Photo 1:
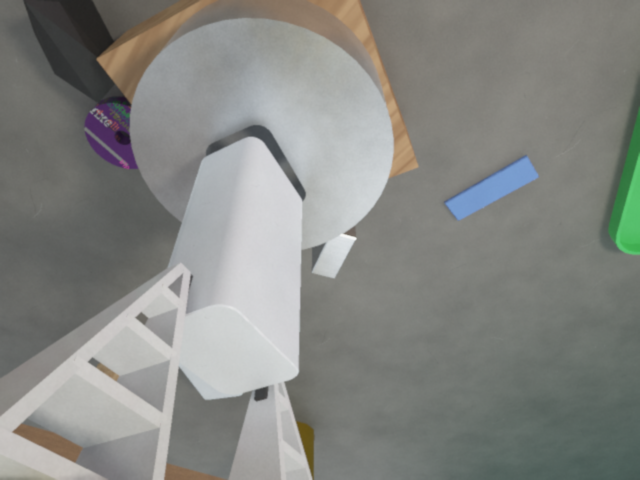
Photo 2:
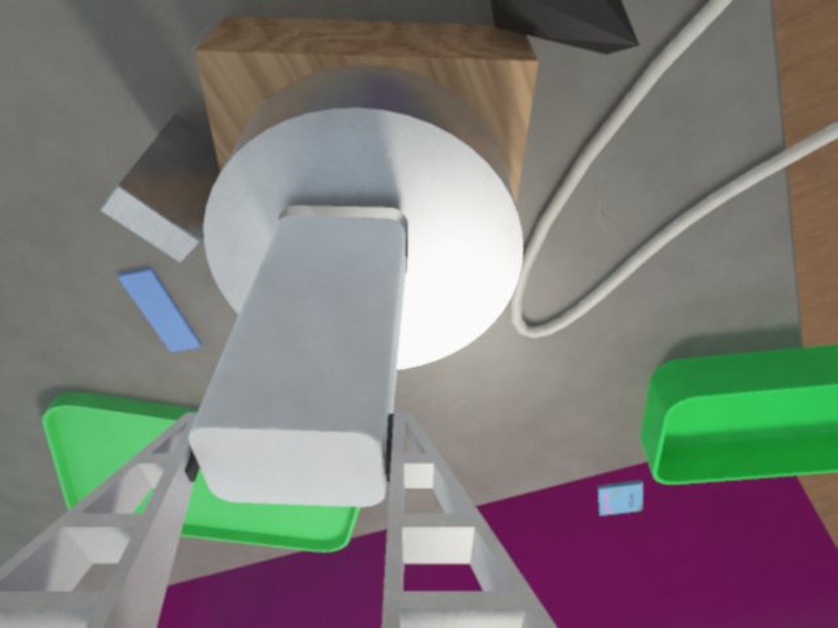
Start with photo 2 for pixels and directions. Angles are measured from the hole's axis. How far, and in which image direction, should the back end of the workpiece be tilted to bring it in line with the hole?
2° to the right

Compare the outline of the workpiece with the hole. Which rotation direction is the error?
Counterclockwise

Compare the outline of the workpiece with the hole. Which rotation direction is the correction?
Clockwise

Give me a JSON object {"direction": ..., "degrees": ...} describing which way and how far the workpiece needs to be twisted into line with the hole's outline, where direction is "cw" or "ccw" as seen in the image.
{"direction": "cw", "degrees": 2}

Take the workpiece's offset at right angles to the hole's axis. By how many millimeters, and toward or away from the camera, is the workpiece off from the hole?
1.2 mm toward the camera.
